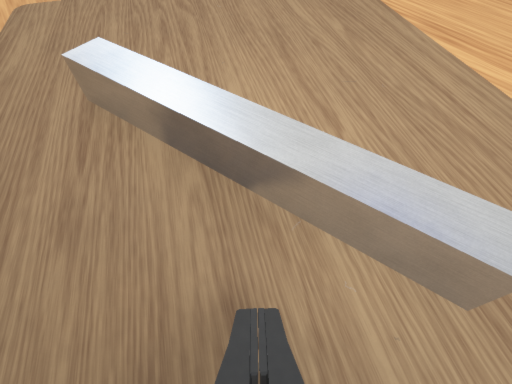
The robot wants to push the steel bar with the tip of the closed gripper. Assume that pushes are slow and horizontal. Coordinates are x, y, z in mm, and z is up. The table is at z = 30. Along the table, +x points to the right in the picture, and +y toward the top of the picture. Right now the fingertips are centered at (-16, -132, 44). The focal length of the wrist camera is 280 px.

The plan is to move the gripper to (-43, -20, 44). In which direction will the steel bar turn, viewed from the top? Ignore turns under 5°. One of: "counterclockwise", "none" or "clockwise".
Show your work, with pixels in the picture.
The push goes from (257, 313) to (207, 94).
In the picture, it goes mostly up.
The center of mass is at (238, 140).
The push's line passes left of the center of mass.
Pushing up, left of the center of mass, turns it clockwise.
Answer: clockwise

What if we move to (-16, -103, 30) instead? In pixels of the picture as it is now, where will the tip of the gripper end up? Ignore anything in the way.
(257, 246)

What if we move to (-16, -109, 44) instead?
(257, 246)
